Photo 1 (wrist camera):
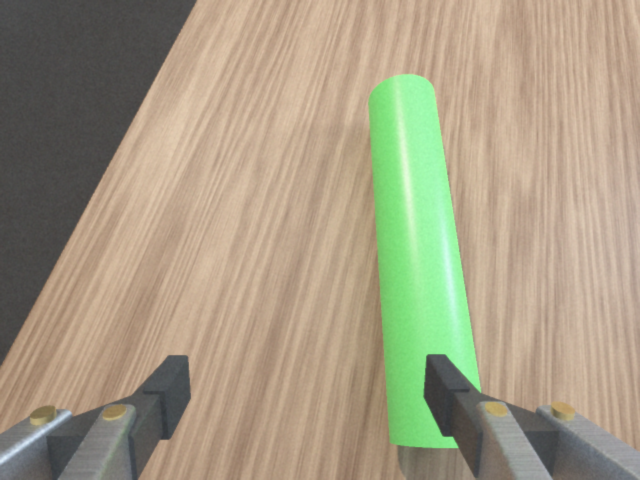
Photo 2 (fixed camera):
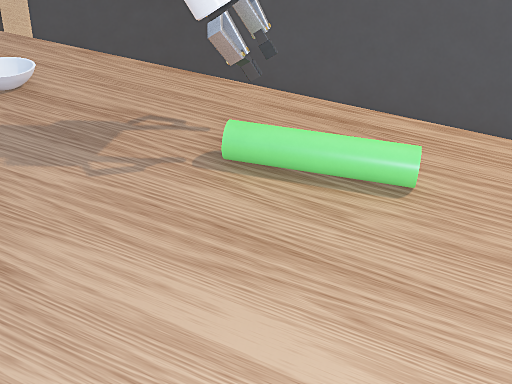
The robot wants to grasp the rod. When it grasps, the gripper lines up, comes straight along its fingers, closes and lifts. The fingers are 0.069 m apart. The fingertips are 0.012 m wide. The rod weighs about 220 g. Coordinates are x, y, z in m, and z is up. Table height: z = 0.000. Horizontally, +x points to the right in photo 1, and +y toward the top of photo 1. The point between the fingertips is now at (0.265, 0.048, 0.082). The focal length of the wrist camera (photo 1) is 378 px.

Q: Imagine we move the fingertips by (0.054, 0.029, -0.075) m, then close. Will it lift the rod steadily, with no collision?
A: Yes
